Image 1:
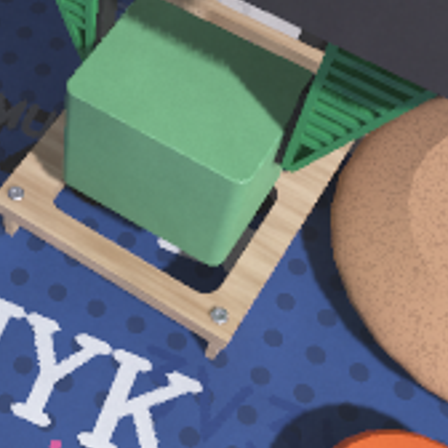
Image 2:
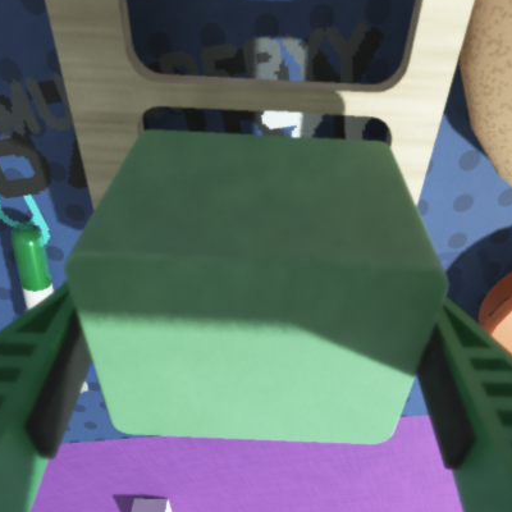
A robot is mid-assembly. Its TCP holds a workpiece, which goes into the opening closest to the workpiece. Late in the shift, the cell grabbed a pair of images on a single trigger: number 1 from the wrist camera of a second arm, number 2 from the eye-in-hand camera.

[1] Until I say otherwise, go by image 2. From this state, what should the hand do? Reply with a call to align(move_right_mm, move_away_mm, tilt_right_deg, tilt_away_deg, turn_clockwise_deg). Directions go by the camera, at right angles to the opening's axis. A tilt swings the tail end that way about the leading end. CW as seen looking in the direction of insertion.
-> align(-0.1, 1.2, 1, 0, 0)
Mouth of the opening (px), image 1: [164, 195]
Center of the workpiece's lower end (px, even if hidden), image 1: [171, 173]
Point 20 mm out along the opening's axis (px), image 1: [172, 160]
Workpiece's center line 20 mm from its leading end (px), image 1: [179, 136]
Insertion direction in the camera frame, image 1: [0.03, 0.54, 0.84]
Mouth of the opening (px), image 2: [262, 207]
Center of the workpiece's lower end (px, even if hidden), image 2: [262, 225]
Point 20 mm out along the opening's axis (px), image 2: [261, 250]
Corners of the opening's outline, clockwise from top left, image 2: [133, 104], [397, 117], [360, 285], [158, 276]
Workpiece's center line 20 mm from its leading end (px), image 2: [259, 275]
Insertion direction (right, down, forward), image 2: [0.01, -0.69, 0.72]
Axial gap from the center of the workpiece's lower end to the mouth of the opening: 1.12 cm
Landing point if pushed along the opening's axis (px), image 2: [263, 203]
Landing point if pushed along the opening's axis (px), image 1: [166, 192]
